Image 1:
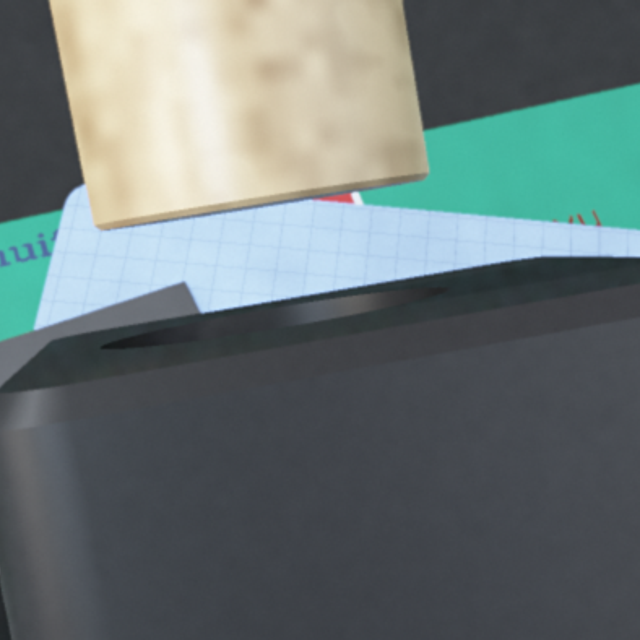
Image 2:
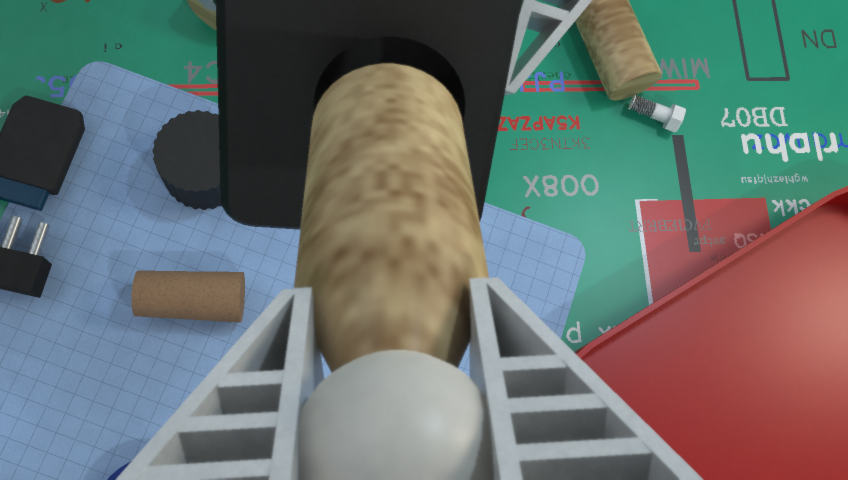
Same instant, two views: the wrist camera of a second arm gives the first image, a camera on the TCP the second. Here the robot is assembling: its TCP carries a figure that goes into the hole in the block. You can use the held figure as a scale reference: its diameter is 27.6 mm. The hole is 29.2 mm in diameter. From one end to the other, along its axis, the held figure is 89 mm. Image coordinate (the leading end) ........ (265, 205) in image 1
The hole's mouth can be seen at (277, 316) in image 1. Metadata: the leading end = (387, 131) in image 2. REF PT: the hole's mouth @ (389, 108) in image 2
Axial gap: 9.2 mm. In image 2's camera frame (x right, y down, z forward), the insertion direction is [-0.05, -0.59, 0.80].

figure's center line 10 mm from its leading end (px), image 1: (243, 83)
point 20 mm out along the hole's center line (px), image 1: (234, 74)
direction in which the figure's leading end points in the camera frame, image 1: [0.16, 0.98, 0.14]
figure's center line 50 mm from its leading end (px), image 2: (392, 308)
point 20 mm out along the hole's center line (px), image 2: (391, 162)
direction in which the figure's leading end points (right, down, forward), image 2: [-0.05, -0.59, 0.81]
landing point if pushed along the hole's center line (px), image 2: (386, 108)
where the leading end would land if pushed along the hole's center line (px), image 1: (284, 315)
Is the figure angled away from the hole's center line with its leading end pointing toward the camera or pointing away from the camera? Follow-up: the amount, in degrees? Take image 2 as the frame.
0°
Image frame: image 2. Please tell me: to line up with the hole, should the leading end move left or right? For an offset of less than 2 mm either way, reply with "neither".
neither
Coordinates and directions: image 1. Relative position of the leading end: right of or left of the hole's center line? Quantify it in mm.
right, 1 mm
